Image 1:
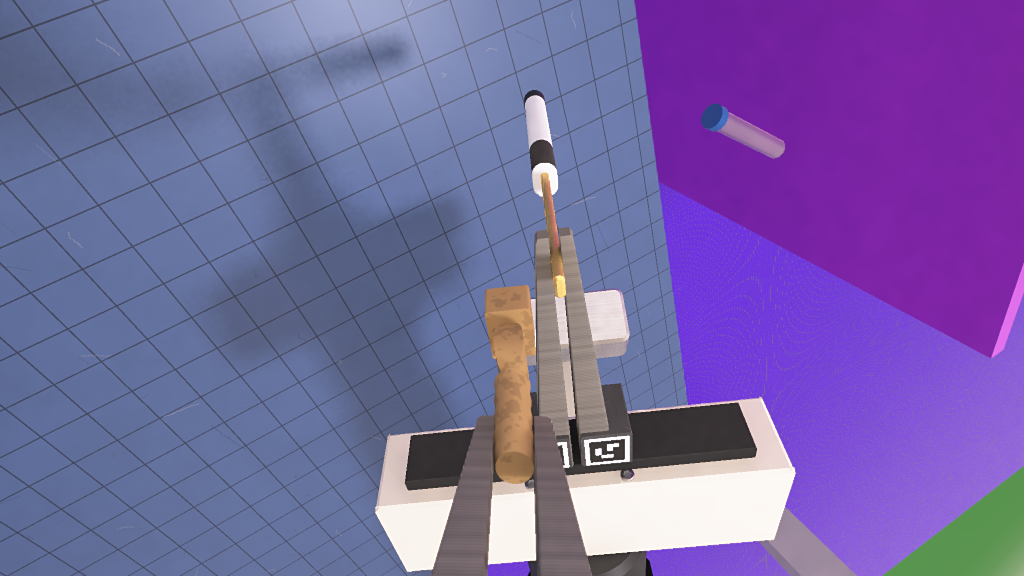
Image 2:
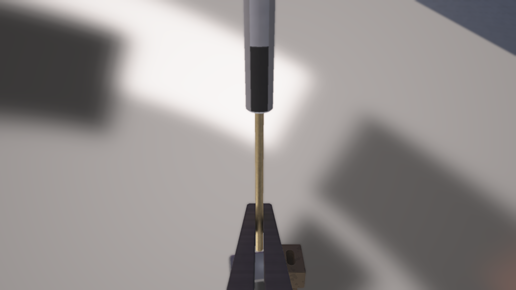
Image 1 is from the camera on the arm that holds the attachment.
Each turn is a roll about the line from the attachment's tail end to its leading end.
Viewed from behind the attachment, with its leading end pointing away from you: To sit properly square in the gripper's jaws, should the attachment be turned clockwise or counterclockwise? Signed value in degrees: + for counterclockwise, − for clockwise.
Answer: -7
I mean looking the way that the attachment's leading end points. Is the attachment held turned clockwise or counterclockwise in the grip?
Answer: Counterclockwise
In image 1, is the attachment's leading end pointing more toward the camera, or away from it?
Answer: Away
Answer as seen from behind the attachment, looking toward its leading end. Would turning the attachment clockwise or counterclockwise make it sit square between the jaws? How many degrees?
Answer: Clockwise, 7 degrees
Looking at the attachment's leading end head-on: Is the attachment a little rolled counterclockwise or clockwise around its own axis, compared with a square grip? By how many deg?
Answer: Clockwise, 7 degrees
